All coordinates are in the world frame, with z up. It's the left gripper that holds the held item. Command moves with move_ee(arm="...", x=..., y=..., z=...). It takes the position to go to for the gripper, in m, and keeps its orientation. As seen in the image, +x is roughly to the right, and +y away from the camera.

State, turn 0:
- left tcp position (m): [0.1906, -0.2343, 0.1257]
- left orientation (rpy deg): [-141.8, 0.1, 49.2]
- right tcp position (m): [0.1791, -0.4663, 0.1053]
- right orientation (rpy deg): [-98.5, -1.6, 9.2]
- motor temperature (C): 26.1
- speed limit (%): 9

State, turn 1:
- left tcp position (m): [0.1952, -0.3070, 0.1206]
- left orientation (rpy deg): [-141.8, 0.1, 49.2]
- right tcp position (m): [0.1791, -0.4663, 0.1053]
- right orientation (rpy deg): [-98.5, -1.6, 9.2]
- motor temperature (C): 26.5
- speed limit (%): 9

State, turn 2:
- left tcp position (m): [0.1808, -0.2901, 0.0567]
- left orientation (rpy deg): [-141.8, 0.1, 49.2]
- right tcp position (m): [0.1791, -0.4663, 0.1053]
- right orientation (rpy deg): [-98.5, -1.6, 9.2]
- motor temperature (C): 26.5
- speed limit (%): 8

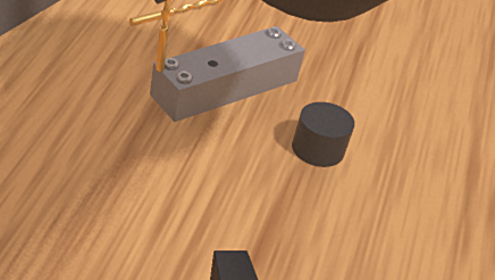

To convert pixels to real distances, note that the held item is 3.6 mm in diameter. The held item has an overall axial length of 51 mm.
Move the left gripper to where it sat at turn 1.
move_ee(arm="left", x=0.1952, y=-0.3070, z=0.1206)
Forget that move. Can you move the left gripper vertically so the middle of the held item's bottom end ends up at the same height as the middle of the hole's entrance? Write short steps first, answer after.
Now at [0.1808, -0.2901, 0.0567]
Move by [0.0000, 0.0000, -0.0004]
x: 0.1808 + 0.0000 = 0.1808
y: -0.2901 + 0.0000 = -0.2901
z: 0.0567 - 0.0004 = 0.0563
Answer: move_ee(arm="left", x=0.1808, y=-0.2901, z=0.0563)
